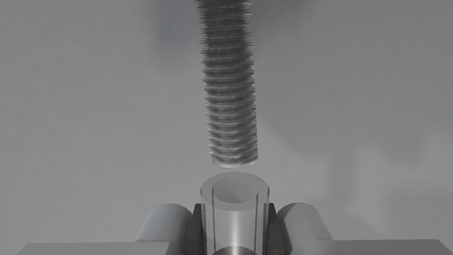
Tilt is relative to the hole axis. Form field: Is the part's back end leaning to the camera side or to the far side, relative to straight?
The back end leans 5° to the far side.
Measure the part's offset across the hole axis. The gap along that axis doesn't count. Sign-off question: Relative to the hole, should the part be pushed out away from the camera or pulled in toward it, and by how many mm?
Out away from the camera, 4.9 mm
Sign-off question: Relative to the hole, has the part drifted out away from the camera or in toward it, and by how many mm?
In toward the camera, 4.9 mm
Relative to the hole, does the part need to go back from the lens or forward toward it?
Back from the lens, 4.9 mm.
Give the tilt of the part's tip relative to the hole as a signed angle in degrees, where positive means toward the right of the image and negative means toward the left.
+4°
